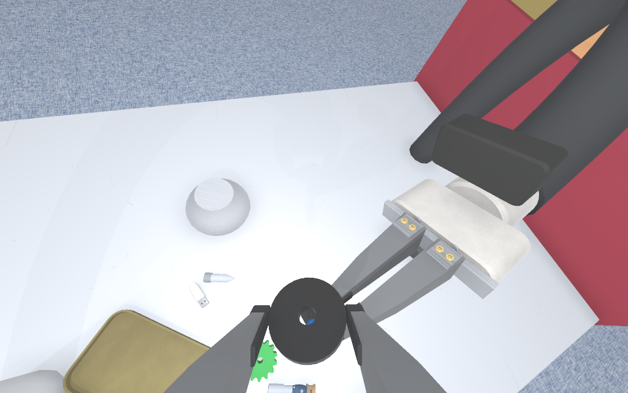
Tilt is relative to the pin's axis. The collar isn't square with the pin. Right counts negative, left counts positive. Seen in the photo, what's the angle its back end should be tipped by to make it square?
-5°
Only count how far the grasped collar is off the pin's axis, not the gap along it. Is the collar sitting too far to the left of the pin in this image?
Yes
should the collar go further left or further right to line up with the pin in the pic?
further right
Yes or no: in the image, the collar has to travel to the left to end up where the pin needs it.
No
